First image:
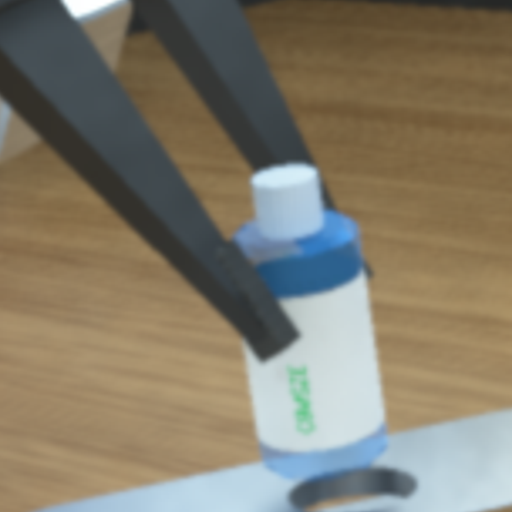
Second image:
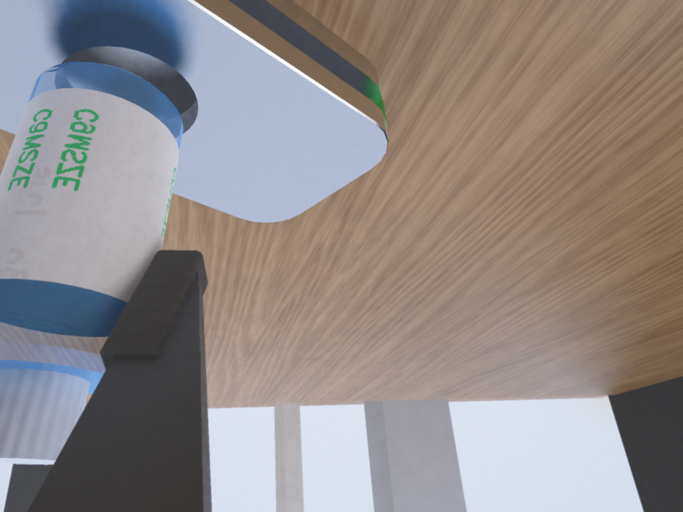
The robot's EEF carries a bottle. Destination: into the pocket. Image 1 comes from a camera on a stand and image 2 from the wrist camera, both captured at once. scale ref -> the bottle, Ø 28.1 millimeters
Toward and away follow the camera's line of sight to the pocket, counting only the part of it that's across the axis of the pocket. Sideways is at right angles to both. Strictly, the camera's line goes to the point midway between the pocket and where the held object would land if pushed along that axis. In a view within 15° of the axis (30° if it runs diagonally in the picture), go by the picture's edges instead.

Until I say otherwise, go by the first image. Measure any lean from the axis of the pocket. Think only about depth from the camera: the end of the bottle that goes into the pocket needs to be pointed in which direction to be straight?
Toward the camera
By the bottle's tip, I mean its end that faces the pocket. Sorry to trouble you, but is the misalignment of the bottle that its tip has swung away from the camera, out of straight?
Yes
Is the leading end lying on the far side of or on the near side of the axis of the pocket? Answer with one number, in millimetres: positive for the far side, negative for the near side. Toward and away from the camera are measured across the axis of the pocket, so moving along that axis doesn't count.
2.5
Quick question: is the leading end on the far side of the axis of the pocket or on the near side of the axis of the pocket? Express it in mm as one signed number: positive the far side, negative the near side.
2.5
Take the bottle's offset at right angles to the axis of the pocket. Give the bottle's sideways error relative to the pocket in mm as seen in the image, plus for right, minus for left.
-5.1 mm
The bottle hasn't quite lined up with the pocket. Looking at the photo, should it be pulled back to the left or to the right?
It should be pulled back to the right.
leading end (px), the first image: x=326, y=457
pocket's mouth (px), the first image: x=352, y=490
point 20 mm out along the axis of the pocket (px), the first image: x=344, y=407
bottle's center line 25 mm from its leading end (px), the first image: x=311, y=356
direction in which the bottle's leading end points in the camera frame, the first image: [0.08, 0.93, 0.36]
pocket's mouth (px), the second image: x=129, y=100
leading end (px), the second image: x=114, y=108
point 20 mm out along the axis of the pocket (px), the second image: x=119, y=174
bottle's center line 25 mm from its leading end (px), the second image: x=85, y=212
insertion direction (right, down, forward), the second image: [-0.08, -0.89, 0.44]
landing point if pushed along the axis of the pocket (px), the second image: x=118, y=81
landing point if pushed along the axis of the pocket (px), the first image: x=329, y=489
